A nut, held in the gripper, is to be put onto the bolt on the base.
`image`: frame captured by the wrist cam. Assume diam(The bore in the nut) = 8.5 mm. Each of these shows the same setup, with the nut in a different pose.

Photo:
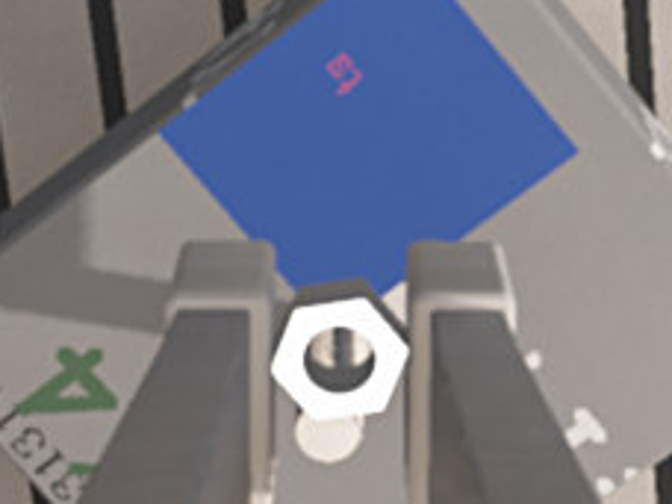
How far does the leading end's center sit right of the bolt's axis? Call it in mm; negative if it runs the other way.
0

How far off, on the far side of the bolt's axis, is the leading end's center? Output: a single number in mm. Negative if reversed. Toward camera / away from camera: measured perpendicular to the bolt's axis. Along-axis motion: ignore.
-13

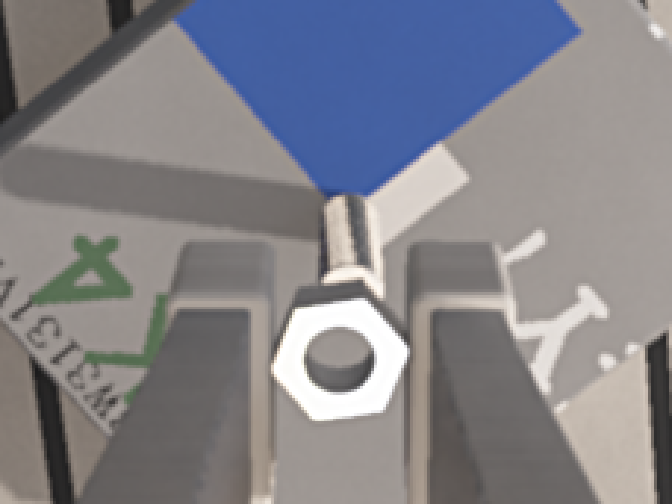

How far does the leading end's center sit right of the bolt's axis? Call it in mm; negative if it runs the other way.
-1

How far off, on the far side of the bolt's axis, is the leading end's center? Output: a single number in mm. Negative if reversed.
0
